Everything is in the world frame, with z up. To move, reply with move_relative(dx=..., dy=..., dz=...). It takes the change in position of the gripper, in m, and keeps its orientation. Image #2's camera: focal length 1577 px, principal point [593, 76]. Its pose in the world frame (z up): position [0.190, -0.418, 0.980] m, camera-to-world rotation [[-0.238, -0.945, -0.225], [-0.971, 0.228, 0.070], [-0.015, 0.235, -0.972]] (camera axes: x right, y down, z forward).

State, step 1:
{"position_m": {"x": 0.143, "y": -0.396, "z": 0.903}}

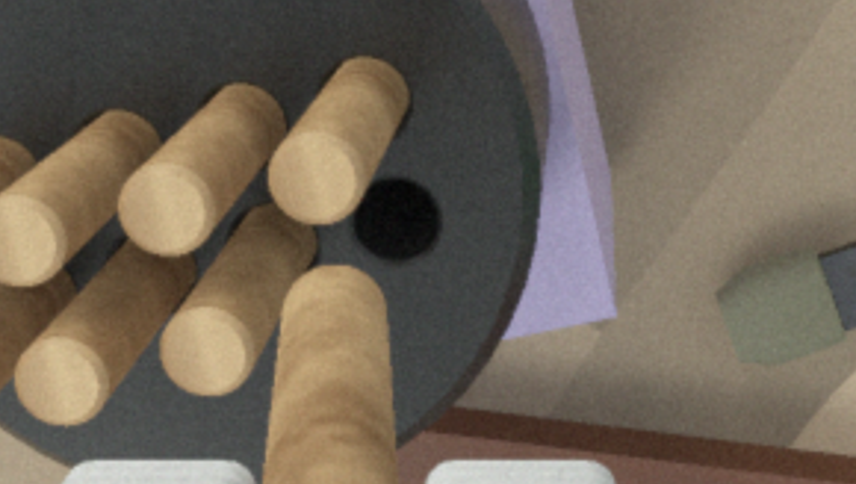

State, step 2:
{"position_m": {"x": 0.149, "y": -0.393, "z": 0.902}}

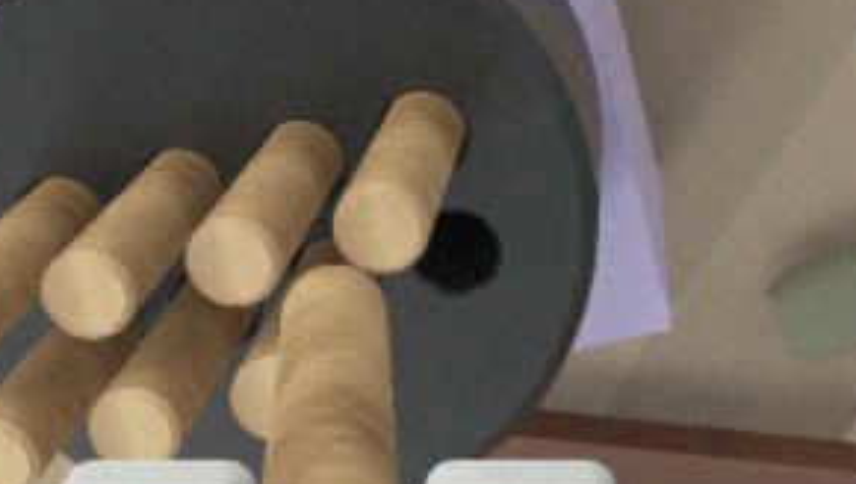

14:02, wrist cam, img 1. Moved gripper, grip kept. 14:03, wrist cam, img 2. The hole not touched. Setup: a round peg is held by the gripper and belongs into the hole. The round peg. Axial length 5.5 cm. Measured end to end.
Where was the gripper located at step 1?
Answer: {"x": 0.143, "y": -0.396, "z": 0.903}

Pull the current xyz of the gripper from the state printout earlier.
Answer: {"x": 0.149, "y": -0.393, "z": 0.902}

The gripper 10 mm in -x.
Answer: move_relative(dx=-0.010, dy=0.000, dz=0.000)
